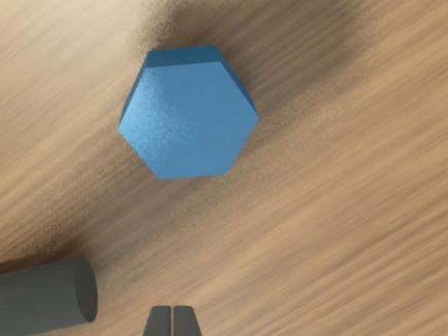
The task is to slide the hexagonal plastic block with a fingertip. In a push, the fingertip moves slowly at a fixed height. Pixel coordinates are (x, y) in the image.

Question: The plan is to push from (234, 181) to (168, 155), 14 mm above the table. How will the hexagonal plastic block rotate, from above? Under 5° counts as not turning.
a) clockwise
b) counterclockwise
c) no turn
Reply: a

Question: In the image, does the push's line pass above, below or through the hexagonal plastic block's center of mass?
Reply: Below it

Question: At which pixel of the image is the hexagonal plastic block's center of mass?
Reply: (187, 111)

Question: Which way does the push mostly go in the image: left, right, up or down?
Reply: left
